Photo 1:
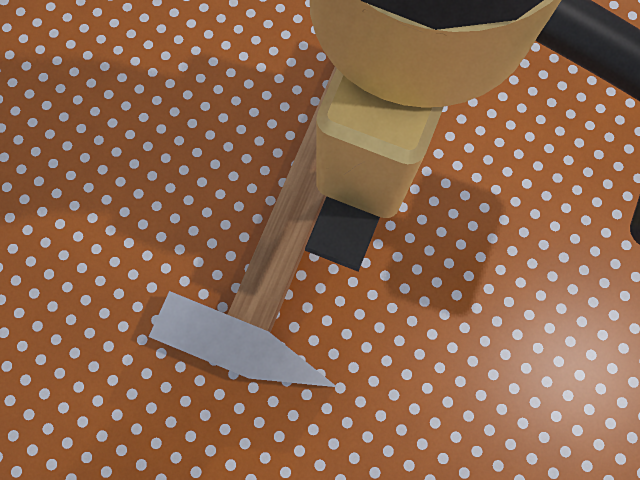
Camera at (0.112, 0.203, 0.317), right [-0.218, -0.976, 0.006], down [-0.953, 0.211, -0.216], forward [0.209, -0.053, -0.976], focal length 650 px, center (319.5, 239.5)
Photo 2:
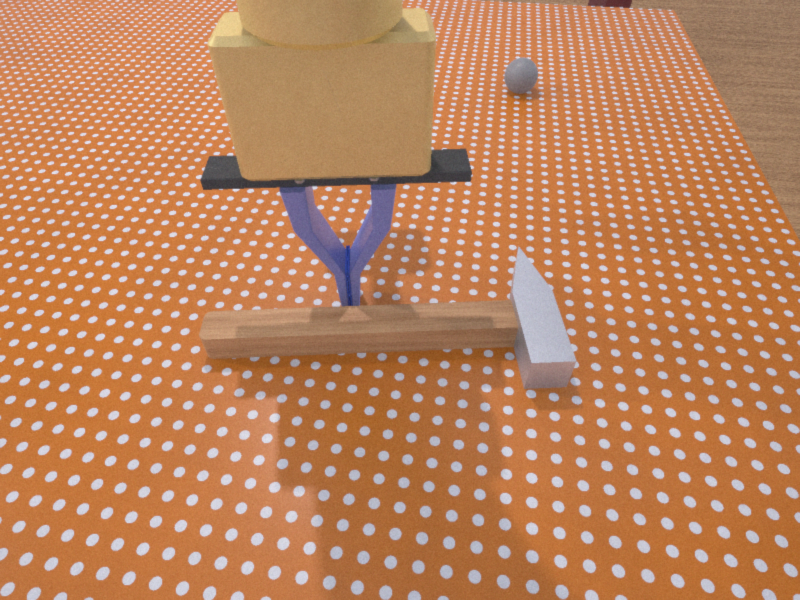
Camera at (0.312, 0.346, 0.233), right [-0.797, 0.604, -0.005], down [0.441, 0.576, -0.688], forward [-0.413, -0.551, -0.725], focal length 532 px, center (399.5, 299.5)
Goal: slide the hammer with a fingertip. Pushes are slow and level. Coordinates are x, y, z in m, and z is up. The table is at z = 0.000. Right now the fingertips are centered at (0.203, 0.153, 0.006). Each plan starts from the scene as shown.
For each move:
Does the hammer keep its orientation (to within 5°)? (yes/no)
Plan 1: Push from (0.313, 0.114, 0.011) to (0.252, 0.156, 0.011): yes
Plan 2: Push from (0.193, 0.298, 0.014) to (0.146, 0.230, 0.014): yes
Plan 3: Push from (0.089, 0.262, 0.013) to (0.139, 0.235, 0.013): yes
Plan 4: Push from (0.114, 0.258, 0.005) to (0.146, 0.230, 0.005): yes
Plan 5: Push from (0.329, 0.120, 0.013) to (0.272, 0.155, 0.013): yes
